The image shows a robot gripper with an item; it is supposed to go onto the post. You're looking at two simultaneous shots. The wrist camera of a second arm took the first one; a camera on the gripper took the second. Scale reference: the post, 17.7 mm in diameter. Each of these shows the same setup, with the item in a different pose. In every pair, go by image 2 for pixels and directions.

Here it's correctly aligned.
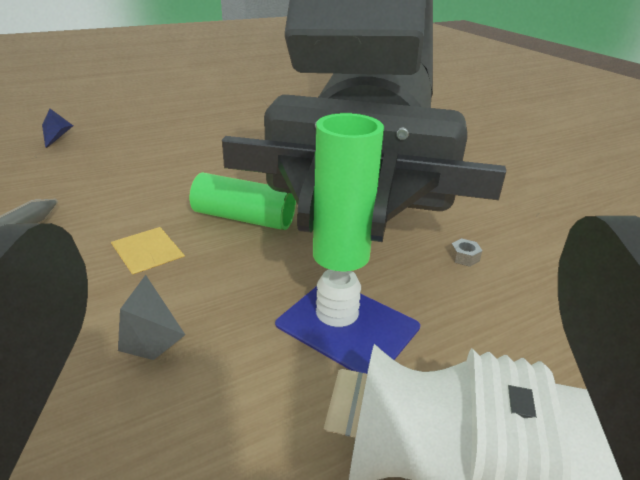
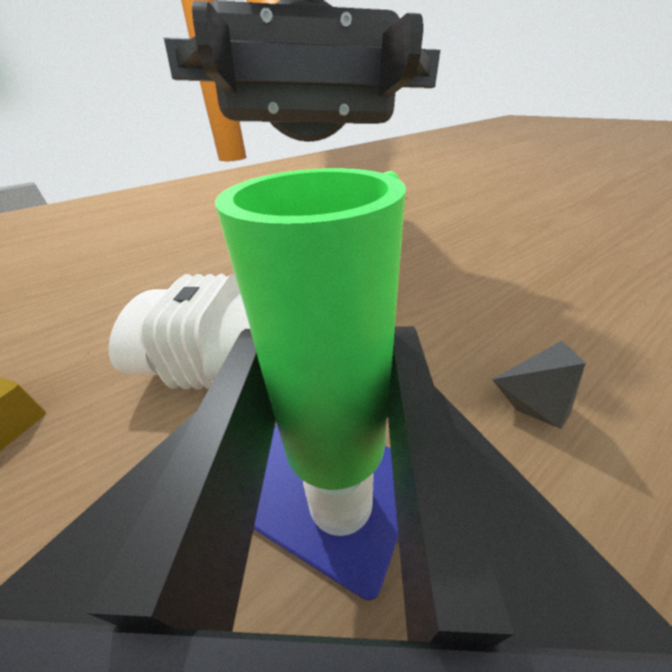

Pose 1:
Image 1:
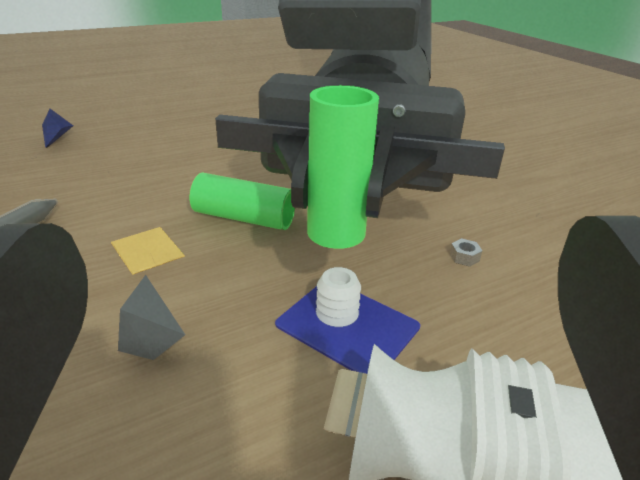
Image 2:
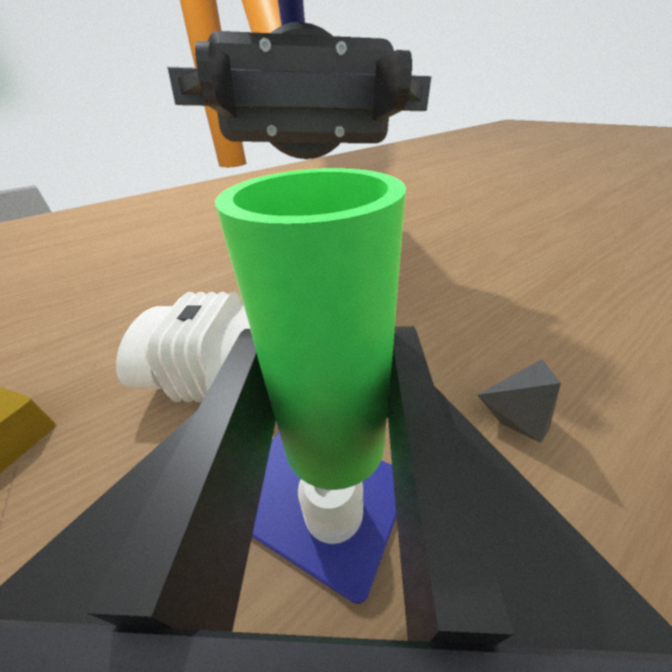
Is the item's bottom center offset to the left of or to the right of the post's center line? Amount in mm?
2.4 mm right

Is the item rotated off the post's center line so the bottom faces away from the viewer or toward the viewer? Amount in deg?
0 deg

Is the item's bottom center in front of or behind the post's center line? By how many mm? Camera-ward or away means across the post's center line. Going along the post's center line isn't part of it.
1.4 mm in front
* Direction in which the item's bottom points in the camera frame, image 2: [0.05, 0.77, 0.63]

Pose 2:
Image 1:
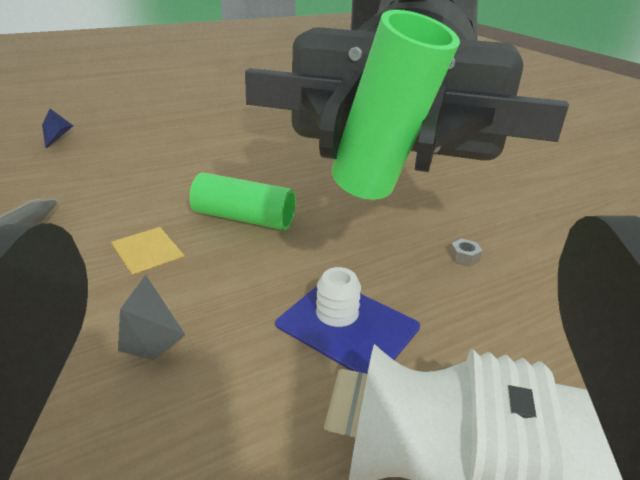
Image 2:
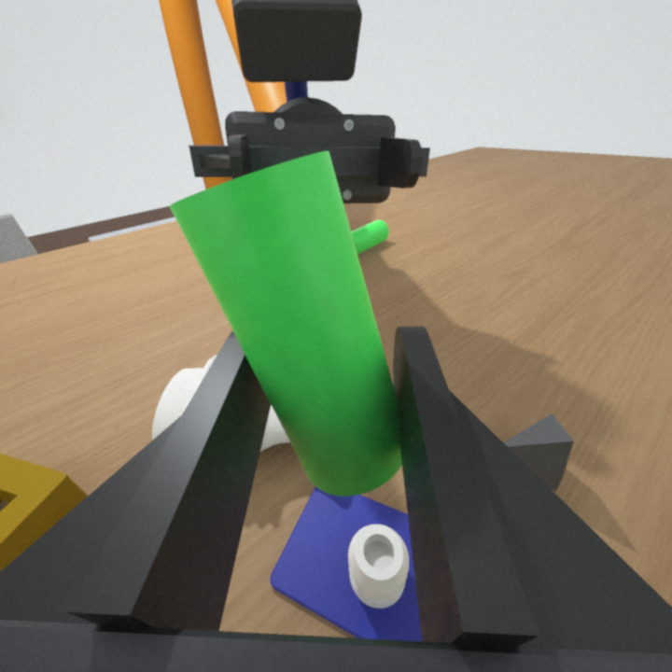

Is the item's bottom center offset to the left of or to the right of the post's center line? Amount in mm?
6.2 mm left

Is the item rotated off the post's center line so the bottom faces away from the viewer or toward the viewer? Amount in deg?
8 deg toward

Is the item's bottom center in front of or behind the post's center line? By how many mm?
2.1 mm behind
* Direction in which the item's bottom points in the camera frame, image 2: [0.29, 0.85, 0.44]
